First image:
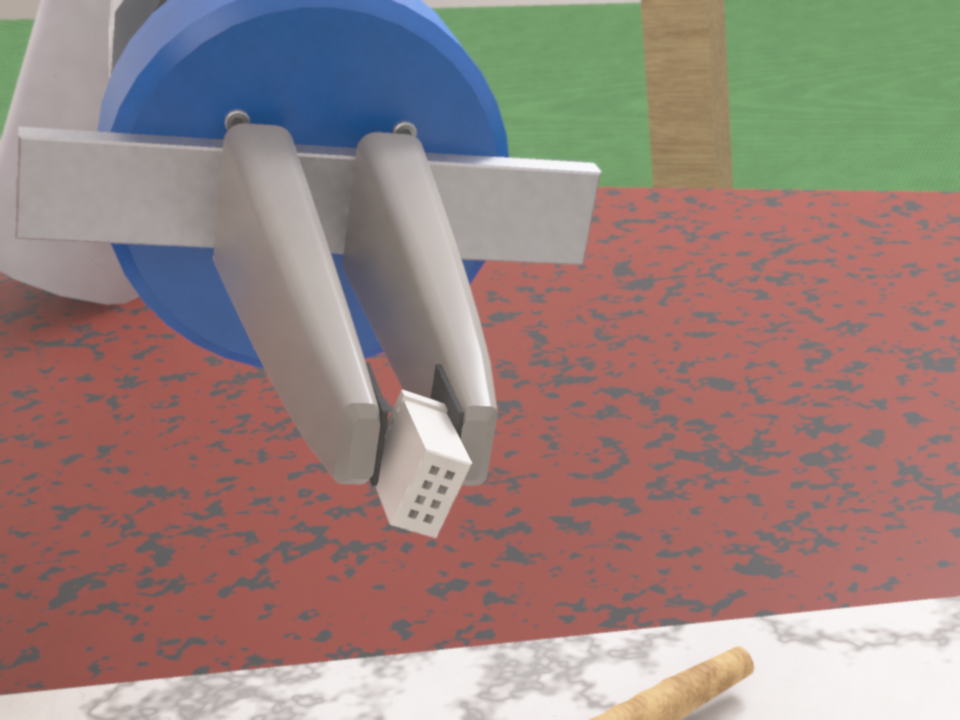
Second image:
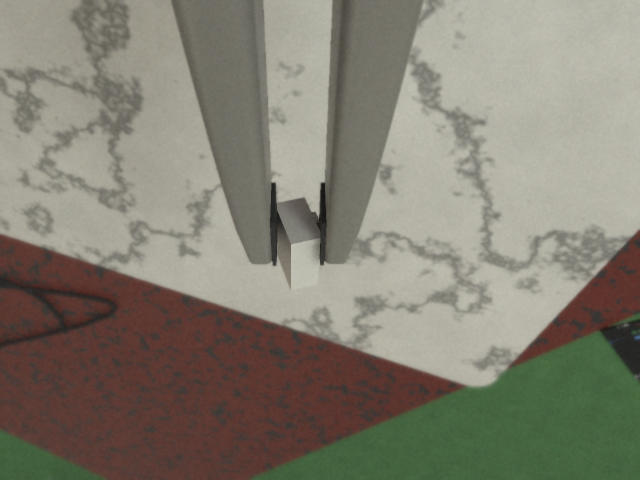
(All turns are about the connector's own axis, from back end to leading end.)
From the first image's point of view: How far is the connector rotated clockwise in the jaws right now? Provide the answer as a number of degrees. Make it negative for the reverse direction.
+17

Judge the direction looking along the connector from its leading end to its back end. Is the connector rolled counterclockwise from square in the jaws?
no

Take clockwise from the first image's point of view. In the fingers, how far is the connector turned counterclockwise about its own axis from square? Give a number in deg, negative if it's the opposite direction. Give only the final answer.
-17
